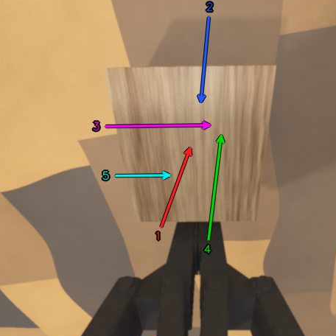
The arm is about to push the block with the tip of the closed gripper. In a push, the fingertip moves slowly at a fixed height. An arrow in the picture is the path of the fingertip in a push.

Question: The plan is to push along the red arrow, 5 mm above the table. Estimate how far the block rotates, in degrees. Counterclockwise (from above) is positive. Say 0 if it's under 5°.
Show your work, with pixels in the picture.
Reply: The push goes from (161, 226) to (189, 148).
In the picture, it goes mostly up.
The center of mass is at (196, 135). Projected to the push's height, it's at (198, 124).
The push's line passes through the center of mass.
Pushing up, through the center of mass, slides it with almost no turn.
Answer: 0
